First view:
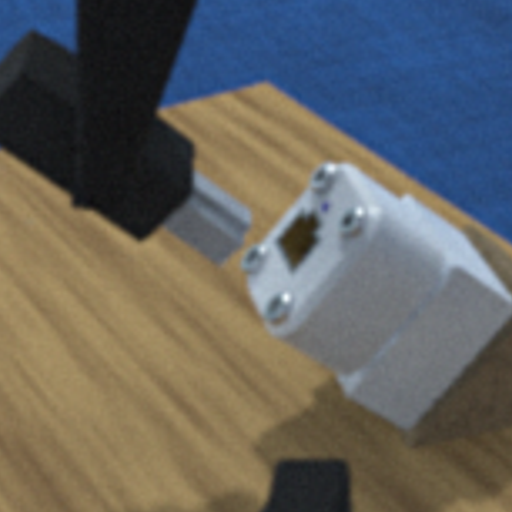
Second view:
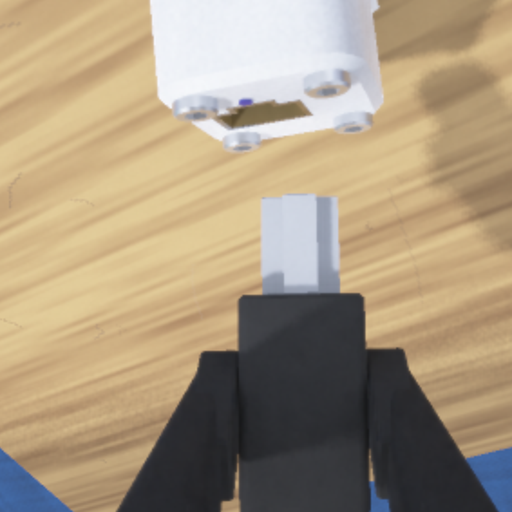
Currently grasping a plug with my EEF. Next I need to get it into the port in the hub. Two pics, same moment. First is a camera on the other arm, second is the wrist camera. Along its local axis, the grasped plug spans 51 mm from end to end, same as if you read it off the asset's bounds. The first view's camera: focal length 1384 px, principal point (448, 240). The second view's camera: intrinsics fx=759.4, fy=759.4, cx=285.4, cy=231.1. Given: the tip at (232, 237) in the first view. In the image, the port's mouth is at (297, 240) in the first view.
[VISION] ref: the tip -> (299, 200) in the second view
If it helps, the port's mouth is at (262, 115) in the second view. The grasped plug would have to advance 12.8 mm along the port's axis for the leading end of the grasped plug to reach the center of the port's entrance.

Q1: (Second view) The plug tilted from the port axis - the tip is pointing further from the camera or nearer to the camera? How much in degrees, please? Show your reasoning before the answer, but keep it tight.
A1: If it were straight, the plug would be seen about 80° from end-on
It's seen about 79° from end-on
Its back end leans 80 - 79 = 1° nearer to the camera, so its tip points further from the camera
So: 1 deg further
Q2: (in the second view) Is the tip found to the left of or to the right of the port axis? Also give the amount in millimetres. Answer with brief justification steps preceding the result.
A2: Tip at (299, 200), port at (262, 115)
Gap along the axis ≈ 12.8 mm
Pushed straight in, it lands at (290, 121)
Its miss has a component of 27.2 px to the right
Scale that way ≈ 6.45 px/mm
Offset = 27.2 / 6.45 = 4.2 mm
So: 4.2 mm right
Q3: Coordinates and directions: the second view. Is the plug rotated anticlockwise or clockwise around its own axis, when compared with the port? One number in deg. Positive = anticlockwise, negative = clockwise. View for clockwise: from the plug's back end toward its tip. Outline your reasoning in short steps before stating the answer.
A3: Across its tip, its midline runs from (262, 201) to (336, 199)
Matched to the port, that would run from (263, 202) to (335, 197)
So it's rolled about 13° clockwise
So: -13
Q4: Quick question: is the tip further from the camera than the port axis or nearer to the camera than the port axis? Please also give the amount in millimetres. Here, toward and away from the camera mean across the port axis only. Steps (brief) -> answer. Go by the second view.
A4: The second view: tip at (299, 200), port at (262, 115)
The first view: tip at (232, 237), port at (297, 240)
Let g be the gap along the axis, d the offset away from the second view's camera, and s the offset to the right in the second view
s ≈ 4.2 mm
In the second view it looks 13.5 mm out along the axis: 0.96 g + 0.29 d - 0.01 s = 13.5
In the first view it looks 6.1 mm across the axis (down is positive): 0.88 d + 0.47 s = 6.1
Solving: g = 12.7 mm, d = 4.7 mm
So: 4.7 mm further
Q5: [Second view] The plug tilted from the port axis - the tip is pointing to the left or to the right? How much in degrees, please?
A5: 5 deg right
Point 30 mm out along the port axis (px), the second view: (283, 312)
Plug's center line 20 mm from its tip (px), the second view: (301, 329)
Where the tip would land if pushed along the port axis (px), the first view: (283, 269)
